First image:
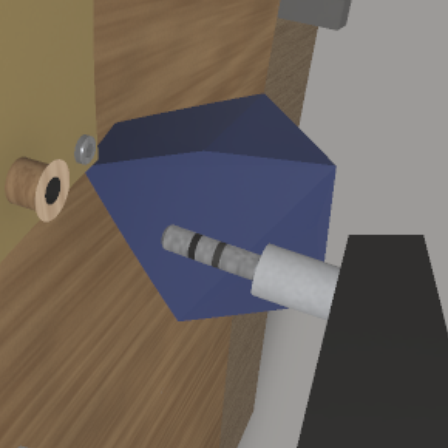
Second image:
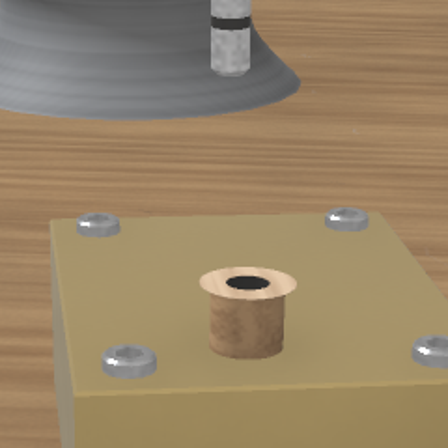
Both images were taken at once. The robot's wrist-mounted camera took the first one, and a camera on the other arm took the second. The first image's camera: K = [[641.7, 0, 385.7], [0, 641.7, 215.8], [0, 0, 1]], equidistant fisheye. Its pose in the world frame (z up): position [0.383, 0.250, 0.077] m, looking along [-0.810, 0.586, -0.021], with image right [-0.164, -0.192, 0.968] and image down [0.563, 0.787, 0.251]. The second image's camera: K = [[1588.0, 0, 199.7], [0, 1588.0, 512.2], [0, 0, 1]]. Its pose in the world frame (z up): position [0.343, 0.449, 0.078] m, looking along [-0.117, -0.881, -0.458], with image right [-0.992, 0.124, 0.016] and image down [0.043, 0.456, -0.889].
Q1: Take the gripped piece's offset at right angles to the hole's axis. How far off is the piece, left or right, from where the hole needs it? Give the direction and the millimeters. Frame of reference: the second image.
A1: 2 mm left
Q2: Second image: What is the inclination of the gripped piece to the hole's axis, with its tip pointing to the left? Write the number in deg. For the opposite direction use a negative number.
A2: -1
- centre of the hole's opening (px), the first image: (52, 190)
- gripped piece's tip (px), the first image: (165, 235)
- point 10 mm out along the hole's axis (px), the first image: (109, 207)
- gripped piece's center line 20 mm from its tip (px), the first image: (304, 284)
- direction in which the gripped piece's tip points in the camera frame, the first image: [-0.95, -0.31, 0.01]
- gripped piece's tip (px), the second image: (230, 72)
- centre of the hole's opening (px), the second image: (248, 283)
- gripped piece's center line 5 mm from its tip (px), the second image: (230, 16)
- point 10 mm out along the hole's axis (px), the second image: (251, 180)
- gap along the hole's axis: 20 mm
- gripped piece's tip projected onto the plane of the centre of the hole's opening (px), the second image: (225, 284)
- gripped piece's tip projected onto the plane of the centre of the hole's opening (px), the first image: (44, 199)
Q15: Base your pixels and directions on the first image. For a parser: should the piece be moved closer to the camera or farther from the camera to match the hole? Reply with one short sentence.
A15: It should be moved farther from the camera.
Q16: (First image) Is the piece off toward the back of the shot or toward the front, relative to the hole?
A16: Toward the front
